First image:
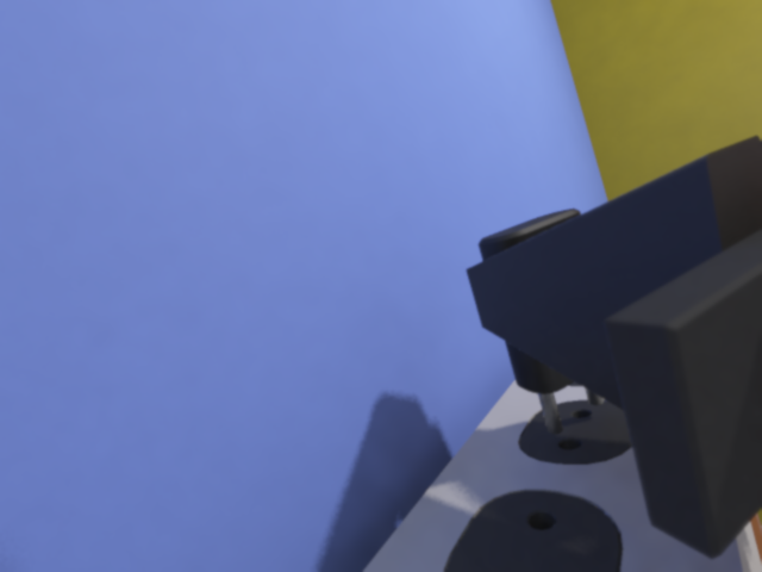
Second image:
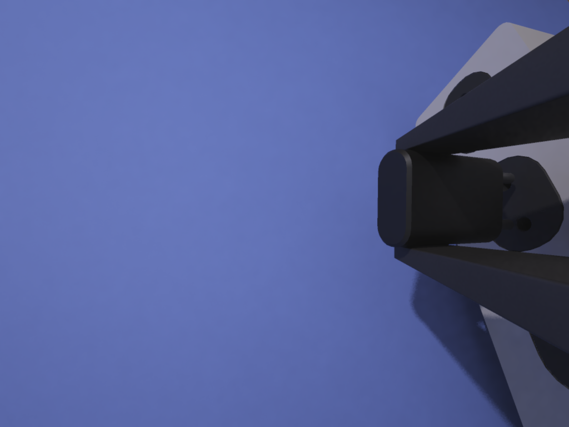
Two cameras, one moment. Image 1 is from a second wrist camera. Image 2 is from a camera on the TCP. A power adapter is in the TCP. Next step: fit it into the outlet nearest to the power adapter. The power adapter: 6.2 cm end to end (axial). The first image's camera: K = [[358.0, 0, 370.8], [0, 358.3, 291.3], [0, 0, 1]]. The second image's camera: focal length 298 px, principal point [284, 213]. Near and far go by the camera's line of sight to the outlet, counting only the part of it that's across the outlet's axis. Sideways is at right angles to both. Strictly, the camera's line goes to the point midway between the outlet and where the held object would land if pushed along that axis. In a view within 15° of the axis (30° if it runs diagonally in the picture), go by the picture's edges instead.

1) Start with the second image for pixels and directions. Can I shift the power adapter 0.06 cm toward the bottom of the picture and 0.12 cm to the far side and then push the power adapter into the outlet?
Not yet. Swing the power adapter's back end 7.8 deg to the far side, pivoting on its tip. Roll it 27.9 deg counterclockwise, as seen from its back end. Then make that move, and guide it straight in.
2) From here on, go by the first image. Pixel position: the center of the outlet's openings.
[575, 427]
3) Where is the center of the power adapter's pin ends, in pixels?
[576, 416]
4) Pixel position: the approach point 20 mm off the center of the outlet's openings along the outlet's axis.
[555, 367]
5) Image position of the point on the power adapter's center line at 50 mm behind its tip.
[537, 263]
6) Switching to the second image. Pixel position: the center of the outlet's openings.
[513, 203]
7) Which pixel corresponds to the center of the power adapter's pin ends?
[509, 201]
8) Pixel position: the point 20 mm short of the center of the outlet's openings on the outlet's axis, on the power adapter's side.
[475, 200]
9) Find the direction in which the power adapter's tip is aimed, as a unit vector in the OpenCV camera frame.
[0.92, 0.00, 0.39]
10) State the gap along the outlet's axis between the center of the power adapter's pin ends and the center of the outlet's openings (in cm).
0.38 cm
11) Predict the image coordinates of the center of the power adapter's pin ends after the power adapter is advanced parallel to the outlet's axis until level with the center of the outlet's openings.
[516, 202]
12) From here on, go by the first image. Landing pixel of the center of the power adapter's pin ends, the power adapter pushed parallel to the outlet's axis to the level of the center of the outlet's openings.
[580, 427]
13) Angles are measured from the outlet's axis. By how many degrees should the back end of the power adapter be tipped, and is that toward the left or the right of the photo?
3.5°, toward the left.
